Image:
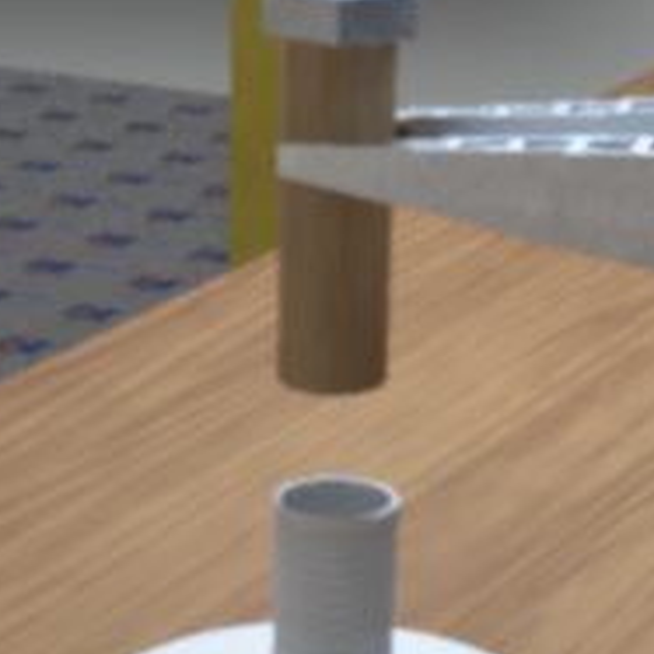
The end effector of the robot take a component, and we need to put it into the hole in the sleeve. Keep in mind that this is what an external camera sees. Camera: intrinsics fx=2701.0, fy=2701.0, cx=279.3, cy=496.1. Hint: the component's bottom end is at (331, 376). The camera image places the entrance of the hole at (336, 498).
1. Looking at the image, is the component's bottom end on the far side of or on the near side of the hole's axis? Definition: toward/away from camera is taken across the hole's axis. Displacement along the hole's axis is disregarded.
far side
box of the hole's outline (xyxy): [280, 479, 392, 518]
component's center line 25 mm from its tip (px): (334, 281)
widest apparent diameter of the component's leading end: 110 px
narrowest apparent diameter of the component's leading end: 38 px
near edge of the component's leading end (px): (331, 396)
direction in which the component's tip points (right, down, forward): [-0.02, 0.92, 0.39]
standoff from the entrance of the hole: 28.3 mm
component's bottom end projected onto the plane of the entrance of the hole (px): (329, 483)
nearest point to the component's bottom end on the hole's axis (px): (339, 390)
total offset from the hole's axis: 10.9 mm
